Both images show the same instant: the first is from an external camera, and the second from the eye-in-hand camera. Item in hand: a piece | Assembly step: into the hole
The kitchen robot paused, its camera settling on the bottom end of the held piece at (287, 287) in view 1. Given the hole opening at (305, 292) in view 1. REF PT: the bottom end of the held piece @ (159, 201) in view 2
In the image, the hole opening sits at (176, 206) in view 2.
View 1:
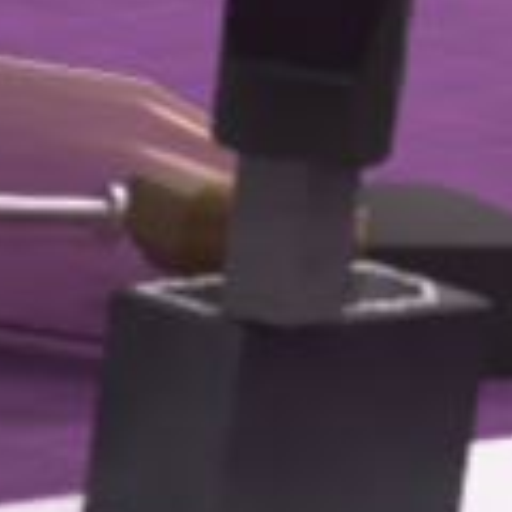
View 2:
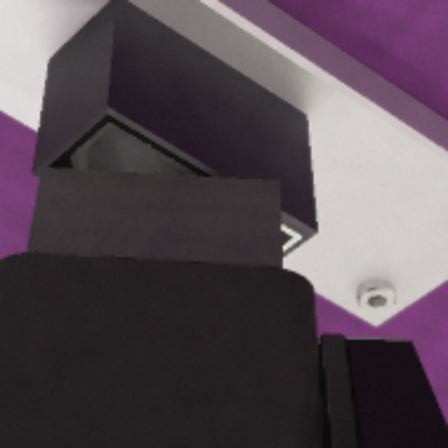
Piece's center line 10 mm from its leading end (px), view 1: (304, 143)
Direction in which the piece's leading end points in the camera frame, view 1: [-0.12, 0.95, 0.28]
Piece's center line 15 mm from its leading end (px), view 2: (150, 333)
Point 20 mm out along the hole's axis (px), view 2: (172, 392)
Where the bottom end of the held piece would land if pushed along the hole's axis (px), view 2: (159, 197)
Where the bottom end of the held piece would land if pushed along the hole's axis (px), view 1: (286, 294)
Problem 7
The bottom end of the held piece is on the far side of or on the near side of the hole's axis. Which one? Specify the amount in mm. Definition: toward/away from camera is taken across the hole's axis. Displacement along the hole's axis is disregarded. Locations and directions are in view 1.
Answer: Near side, 2 mm
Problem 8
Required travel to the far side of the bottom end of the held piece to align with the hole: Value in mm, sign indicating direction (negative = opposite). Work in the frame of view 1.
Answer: +2
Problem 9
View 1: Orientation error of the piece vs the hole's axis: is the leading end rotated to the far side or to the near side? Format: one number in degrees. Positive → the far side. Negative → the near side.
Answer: +1.5
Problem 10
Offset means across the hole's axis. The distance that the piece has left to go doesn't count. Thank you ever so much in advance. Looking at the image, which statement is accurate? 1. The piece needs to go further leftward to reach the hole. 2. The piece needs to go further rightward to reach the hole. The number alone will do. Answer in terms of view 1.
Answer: 2
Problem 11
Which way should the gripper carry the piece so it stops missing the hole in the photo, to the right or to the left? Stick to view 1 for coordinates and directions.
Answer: It should carry it to the right.
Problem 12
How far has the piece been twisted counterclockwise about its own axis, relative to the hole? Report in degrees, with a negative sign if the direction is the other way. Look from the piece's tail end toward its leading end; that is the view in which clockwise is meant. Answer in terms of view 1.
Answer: +37.9
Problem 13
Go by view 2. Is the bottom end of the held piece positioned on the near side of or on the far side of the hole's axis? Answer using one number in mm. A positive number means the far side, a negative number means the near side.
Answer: -1
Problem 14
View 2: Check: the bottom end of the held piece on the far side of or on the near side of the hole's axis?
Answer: Near side
